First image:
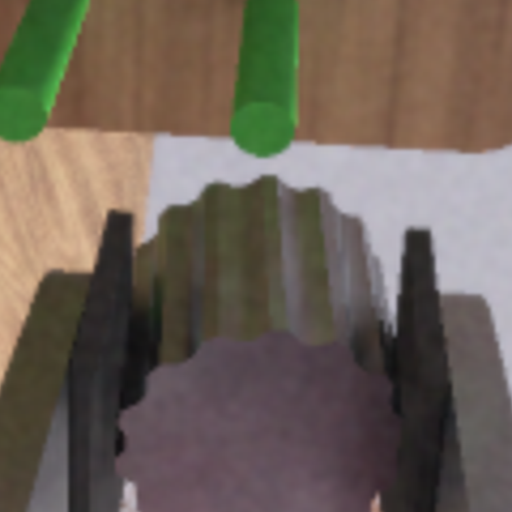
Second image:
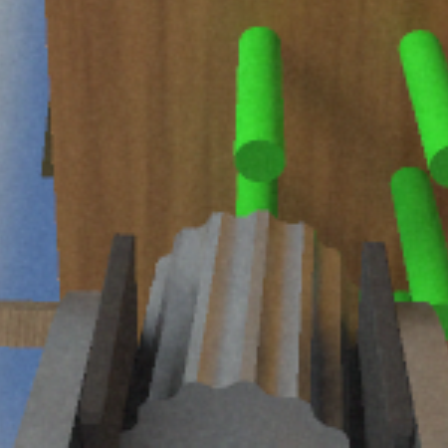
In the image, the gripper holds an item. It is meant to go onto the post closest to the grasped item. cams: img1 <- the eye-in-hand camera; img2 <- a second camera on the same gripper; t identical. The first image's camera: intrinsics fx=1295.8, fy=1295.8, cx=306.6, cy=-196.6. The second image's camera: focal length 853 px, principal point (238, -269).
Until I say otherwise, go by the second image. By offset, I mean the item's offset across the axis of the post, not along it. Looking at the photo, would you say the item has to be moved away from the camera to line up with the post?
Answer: Yes
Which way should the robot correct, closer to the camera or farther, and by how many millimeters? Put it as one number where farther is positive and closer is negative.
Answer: +1 mm
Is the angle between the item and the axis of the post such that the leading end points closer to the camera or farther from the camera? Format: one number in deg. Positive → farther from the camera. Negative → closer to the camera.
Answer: 0
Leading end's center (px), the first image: (256, 280)
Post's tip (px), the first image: (262, 129)
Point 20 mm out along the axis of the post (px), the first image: (249, 292)
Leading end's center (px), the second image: (255, 295)
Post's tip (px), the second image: (259, 161)
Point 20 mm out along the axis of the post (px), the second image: (259, 332)
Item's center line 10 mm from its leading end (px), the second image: (244, 409)
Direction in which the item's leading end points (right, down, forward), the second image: [0.10, -0.24, 0.96]
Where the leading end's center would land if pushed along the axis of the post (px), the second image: (256, 152)
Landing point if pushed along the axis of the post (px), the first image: (266, 141)
